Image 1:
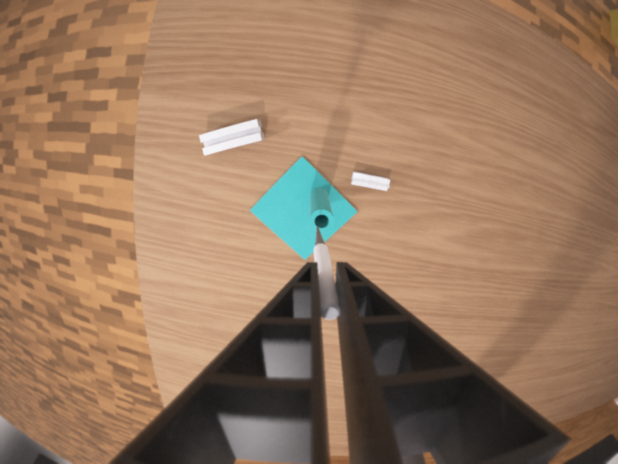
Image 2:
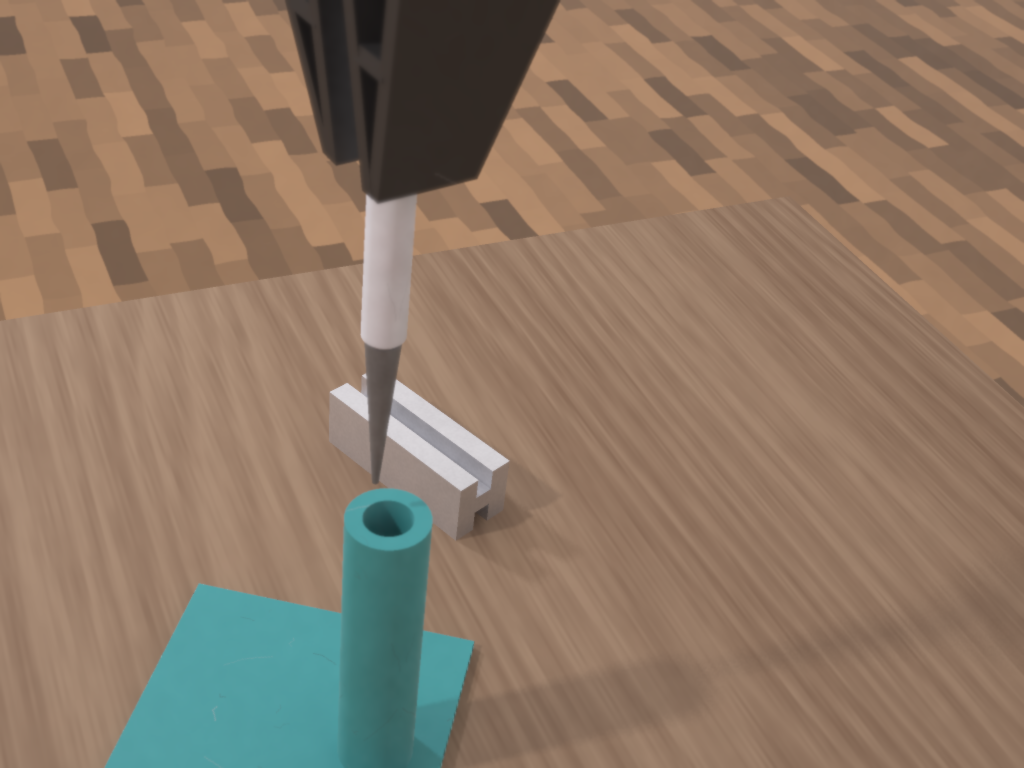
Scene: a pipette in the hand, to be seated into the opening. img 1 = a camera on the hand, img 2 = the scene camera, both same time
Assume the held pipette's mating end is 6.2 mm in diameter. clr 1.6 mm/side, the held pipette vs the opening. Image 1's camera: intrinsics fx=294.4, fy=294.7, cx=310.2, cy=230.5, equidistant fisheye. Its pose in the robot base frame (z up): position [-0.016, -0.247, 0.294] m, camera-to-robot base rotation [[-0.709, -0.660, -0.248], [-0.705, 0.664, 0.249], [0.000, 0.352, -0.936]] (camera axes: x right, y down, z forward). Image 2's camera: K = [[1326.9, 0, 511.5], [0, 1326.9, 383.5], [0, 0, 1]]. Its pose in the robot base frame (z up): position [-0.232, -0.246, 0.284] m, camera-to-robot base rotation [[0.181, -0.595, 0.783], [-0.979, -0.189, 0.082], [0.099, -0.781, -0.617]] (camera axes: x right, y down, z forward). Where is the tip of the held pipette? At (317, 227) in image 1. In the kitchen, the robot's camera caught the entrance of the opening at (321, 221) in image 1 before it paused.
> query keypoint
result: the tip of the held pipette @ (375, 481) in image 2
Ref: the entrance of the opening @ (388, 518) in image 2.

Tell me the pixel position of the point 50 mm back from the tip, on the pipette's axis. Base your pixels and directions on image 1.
(323, 265)
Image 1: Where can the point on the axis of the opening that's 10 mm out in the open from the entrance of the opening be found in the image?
(322, 226)
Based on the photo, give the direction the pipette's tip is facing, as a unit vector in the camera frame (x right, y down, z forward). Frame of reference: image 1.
[-0.03, -0.36, 0.93]
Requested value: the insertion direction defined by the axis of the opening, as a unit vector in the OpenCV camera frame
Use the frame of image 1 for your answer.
[0.00, -0.35, 0.94]
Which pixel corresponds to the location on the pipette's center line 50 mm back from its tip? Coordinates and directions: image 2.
(388, 249)
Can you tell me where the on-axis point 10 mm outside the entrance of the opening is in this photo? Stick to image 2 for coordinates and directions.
(390, 477)
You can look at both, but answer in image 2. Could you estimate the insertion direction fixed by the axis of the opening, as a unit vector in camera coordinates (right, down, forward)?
[-0.10, 0.78, 0.62]
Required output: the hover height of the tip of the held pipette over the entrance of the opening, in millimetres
7 mm
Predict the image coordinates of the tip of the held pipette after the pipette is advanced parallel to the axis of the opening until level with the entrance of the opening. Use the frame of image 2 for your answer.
(373, 511)
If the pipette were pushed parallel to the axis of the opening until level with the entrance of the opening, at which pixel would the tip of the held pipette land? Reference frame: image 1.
(317, 223)
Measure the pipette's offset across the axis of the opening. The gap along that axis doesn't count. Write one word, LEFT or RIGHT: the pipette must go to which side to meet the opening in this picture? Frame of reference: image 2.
RIGHT
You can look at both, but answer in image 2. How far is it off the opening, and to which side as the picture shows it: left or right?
3 mm to the left
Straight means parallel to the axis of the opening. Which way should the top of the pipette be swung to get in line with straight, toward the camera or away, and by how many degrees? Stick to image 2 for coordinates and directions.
Away from the camera, 2°
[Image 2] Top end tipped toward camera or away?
toward
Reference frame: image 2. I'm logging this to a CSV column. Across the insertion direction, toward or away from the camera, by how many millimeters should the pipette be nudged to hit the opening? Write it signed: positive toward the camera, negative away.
2
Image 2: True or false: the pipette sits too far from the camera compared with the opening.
True
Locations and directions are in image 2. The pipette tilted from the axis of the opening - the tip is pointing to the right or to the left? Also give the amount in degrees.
0°
